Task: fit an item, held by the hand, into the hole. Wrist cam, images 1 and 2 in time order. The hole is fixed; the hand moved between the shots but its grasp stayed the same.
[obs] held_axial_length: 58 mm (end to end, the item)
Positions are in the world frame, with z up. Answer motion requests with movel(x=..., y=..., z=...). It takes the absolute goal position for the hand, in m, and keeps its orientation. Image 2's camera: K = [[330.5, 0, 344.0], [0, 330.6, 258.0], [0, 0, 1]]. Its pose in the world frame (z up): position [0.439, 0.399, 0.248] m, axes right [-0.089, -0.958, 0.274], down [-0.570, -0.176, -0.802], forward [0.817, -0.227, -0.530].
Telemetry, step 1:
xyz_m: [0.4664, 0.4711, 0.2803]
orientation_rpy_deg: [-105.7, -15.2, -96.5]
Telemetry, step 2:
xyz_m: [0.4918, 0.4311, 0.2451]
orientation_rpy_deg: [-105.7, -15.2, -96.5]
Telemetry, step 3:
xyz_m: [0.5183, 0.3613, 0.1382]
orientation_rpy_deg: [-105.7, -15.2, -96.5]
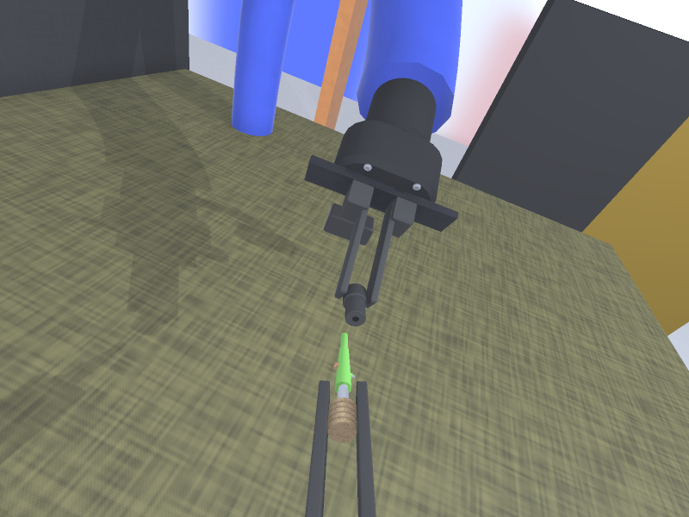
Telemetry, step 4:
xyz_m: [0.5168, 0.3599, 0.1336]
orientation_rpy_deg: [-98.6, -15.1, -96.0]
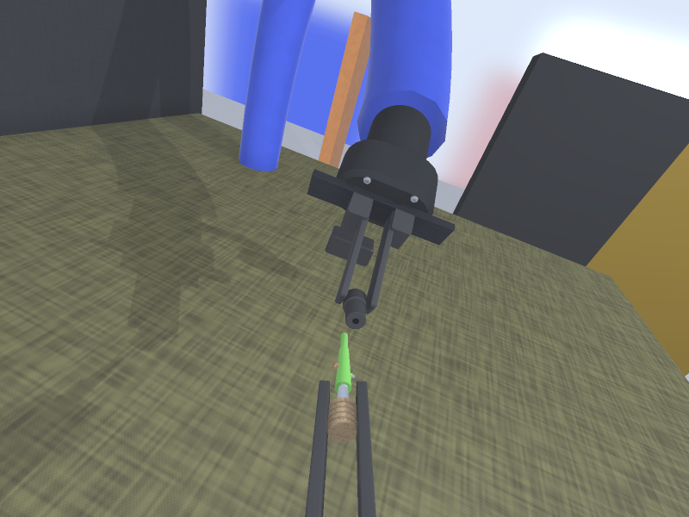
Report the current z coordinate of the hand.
0.1336 m
